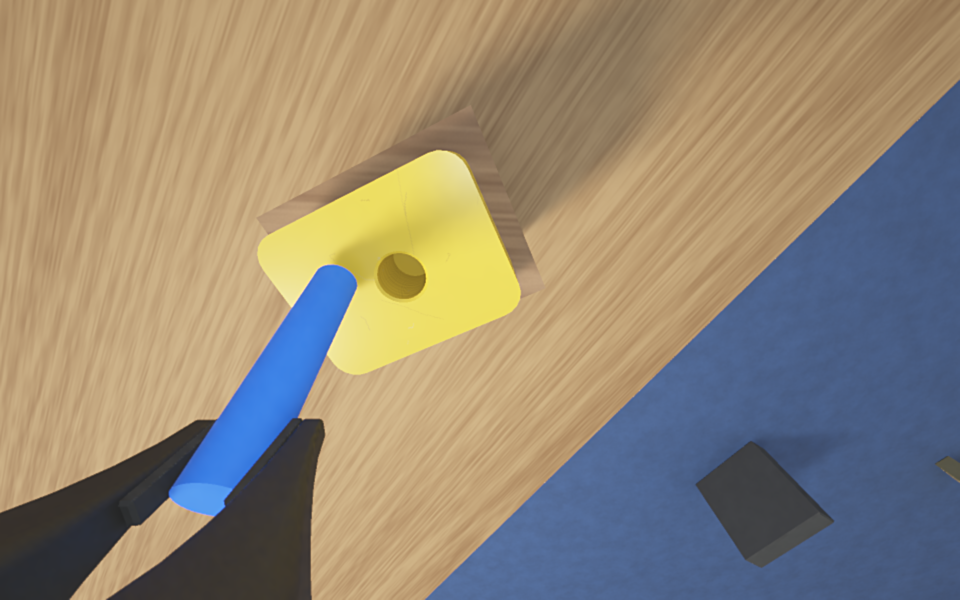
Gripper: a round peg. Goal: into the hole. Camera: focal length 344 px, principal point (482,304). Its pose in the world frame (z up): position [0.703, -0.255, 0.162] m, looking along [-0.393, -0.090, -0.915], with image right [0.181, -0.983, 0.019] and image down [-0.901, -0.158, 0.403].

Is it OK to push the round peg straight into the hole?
Not yet. Swing the round peg's back end 14 deg toward the top of the picture, pivoting on its tip. Shift the round peg 19.4 mm to the right. Then guide it straight in.
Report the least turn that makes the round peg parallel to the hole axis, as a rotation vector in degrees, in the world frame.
[-3, 14, 0]
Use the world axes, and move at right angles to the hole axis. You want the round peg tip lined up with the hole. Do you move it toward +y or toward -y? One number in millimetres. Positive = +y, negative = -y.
-19.1
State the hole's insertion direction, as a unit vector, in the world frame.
[0.00, 0.00, -1.00]
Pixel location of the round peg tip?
(336,282)
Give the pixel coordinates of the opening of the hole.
(401,277)
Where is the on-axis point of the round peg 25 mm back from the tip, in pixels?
(305,337)
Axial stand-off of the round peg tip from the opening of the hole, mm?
4.5 mm
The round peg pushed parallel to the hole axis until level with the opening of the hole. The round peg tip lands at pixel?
(341,277)
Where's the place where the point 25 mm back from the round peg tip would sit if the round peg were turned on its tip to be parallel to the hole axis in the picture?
(298,317)
